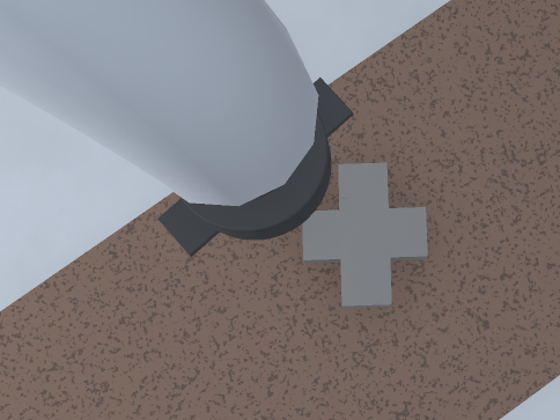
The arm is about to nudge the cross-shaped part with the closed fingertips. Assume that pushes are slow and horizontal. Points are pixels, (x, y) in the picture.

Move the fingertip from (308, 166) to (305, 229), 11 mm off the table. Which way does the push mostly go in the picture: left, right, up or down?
down

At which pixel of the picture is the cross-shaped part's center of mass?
(365, 235)

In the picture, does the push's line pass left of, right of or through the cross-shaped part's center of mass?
Left of it

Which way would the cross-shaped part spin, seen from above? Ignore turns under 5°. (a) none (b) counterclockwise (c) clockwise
b
